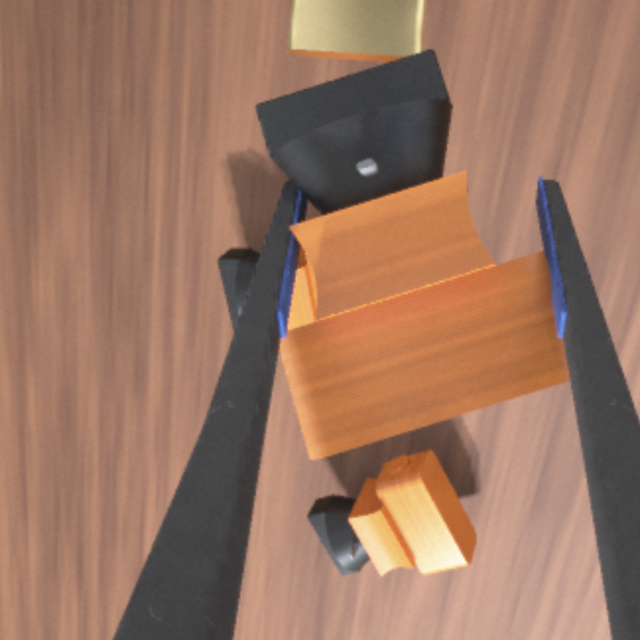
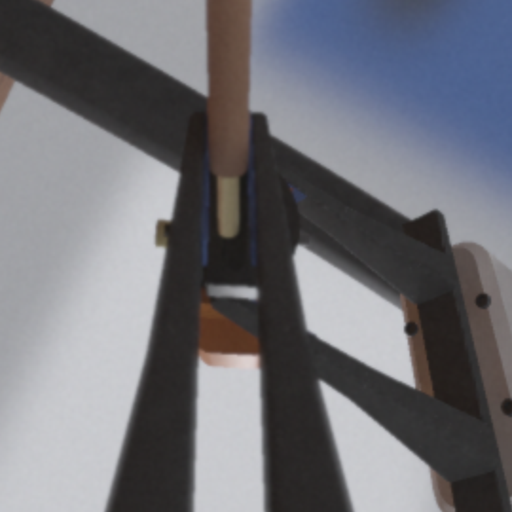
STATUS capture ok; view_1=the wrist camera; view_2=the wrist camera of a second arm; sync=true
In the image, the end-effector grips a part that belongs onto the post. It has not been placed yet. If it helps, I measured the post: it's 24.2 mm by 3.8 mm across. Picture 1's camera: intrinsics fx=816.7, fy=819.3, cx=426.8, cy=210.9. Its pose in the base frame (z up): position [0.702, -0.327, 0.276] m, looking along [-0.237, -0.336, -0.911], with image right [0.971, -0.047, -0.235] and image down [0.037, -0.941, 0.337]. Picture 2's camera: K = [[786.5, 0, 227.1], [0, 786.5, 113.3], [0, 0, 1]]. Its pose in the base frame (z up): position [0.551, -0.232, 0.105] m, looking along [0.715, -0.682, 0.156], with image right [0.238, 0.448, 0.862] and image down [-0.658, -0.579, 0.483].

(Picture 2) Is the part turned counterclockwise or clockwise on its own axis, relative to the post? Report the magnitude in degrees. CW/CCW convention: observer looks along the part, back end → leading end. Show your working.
Across its leading end, its midline runs from (209, 209) to (264, 212)
Matched to the post, that would run from (209, 210) to (264, 210)
So it's rolled about 4° counterclockwise
Final answer: counterclockwise, 4 deg

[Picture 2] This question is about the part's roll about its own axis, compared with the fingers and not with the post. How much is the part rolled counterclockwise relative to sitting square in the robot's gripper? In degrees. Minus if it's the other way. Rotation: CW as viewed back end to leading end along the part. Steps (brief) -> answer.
Across its leading end, its midline runs from (209, 209) to (264, 212)
Square in the fingers, that would run from (209, 210) to (264, 210)
So it's rolled about 4° counterclockwise
Final answer: 4

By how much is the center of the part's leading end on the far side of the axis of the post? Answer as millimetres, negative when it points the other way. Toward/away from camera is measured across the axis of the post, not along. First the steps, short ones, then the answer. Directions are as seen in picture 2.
Picture 2: leading end at (237, 210), post at (228, 189)
Picture 1: leading end at (348, 85), post at (355, 56)
Let g be the gap along the axis, d the offset away from picture 2's camera, and s the offset to the right in picture 2
s ≈ 1.8 mm
In picture 2 it looks 4.3 mm out along the axis: 0.67 g - 0.74 d + 0.01 s = 4.3
In picture 1 it looks 5.0 mm out along the axis: 0.95 g - 0.03 d - 0.29 s = 5.0
Solving: g = 5.8 mm, d = -0.5 mm
Final answer: -0.5

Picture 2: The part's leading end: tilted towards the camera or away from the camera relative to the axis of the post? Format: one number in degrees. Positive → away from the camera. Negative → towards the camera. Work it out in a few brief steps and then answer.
Leading end at (237, 210)
50 mm back along its center line: (237, 273)
If it were straight, that would be at (235, 341)
The difference has a component of 59.9 px away from the camera
At about 3.34 px/mm, that's 59.9 / 3.34 = 17.9 mm
Its back end leans asin(17.9 / 50) = 21° that way, so its leading end points towards the camera
Final answer: -21
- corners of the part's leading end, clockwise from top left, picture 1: (253, 104), (433, 47), (436, 67), (269, 120)
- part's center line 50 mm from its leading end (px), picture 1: (433, 364)
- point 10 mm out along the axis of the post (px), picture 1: (350, 111)
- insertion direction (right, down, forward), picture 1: [0.07, -0.99, 0.12]
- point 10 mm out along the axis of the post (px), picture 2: (228, 221)
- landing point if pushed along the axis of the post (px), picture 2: (237, 192)
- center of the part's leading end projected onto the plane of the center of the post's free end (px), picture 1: (351, 53)
